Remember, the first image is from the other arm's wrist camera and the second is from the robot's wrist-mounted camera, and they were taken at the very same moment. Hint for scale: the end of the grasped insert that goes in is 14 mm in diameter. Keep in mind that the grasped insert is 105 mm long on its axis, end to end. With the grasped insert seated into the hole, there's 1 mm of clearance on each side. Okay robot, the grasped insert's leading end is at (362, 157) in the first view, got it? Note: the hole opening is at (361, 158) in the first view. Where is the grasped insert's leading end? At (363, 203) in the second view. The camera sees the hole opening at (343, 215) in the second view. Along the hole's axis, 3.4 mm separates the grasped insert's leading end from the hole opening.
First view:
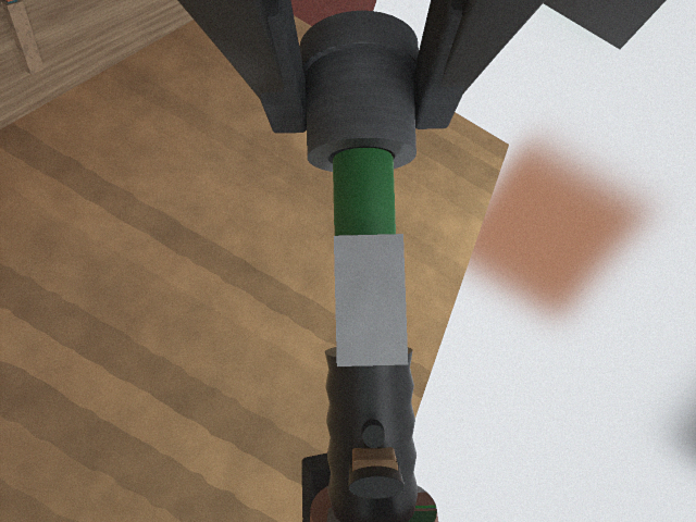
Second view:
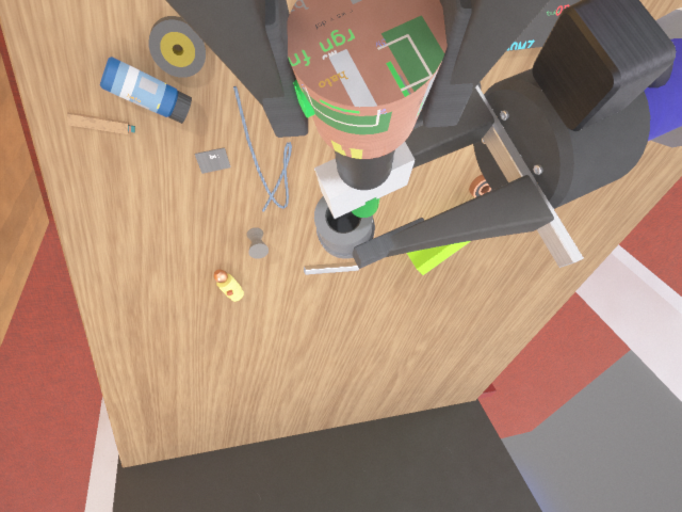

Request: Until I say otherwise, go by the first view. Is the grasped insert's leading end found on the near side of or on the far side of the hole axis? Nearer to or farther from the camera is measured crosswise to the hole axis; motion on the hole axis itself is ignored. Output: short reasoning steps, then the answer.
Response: The first view: tip at (362, 157), hole at (361, 158)
The second view: tip at (363, 203), hole at (343, 215)
Let g be the gap along the axis, d the offset away from the first view's camera, and s the offset to the right in the first view
s ≈ 0.3 mm
In the first view it looks -0.1 mm out along the axis: 0.95 g + 0.31 d = -0.1
In the second view it looks 10.3 mm across the axis (right is positive): -0.95 d + 0.3 s = 10.3
Solving: g = 3.4 mm, d = -10.7 mm
=> near side
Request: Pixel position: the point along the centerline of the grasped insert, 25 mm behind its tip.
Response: (366, 266)
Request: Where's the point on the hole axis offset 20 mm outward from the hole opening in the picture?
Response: (363, 235)
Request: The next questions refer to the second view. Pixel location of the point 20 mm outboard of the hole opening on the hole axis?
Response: (341, 202)
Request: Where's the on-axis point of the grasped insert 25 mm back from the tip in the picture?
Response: (364, 183)
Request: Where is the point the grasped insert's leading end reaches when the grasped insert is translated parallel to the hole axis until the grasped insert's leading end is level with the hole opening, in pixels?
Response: (363, 206)
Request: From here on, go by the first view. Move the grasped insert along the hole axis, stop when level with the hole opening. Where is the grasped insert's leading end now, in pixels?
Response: (362, 143)
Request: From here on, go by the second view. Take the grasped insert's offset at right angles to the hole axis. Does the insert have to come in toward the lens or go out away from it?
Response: in
